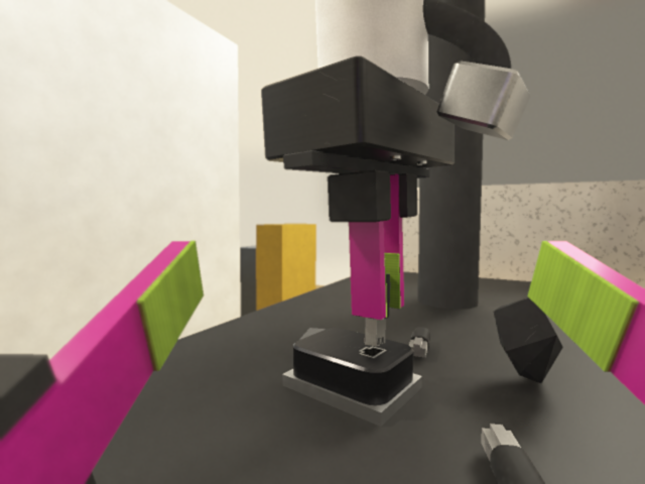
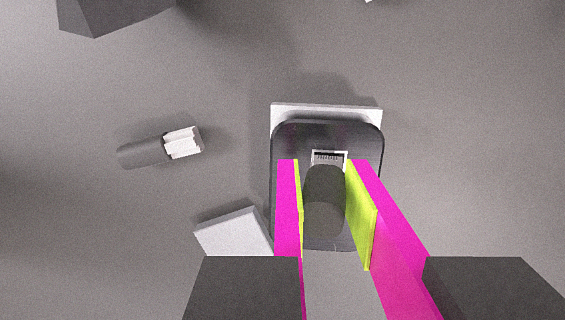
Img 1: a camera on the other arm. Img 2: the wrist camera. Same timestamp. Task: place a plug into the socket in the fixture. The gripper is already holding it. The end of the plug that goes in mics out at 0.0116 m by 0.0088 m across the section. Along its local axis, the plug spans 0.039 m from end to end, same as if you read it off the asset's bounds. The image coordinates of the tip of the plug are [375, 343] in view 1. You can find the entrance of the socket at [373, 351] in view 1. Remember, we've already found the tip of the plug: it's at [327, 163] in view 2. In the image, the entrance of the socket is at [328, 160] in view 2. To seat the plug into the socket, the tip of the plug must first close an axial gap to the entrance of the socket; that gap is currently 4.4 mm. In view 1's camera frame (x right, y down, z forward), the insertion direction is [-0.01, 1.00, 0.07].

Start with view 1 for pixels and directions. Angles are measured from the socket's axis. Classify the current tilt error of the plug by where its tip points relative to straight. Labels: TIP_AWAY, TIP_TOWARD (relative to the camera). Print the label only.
TIP_TOWARD
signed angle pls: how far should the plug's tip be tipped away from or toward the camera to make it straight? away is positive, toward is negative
+7°
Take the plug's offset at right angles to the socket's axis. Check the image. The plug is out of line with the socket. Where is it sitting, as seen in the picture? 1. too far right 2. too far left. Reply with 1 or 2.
1
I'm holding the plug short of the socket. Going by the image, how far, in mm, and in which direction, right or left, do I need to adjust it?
1 mm, left
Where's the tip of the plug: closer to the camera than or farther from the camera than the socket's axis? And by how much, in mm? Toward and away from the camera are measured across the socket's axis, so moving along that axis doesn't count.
0 mm
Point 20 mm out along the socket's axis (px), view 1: [373, 316]
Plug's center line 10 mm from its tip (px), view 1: [375, 325]
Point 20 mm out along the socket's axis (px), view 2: [333, 182]
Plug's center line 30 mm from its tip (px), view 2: [322, 203]
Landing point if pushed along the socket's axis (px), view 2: [326, 159]
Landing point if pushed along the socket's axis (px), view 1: [375, 351]
